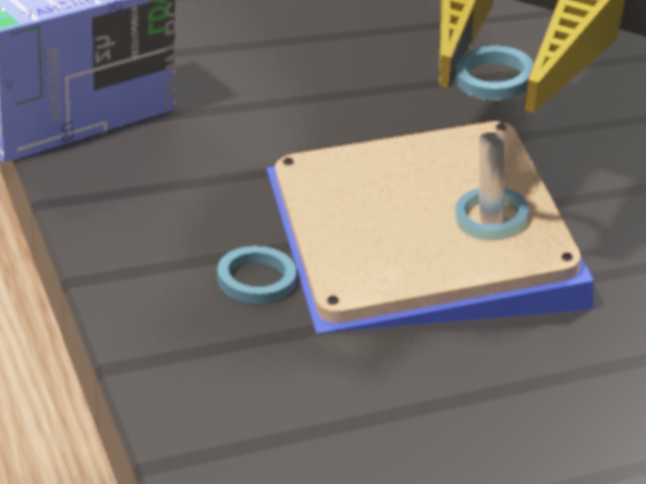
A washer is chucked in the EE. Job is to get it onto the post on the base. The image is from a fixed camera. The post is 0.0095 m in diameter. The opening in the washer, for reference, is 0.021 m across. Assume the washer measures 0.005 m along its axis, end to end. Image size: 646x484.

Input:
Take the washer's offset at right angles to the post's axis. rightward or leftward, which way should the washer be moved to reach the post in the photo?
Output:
leftward
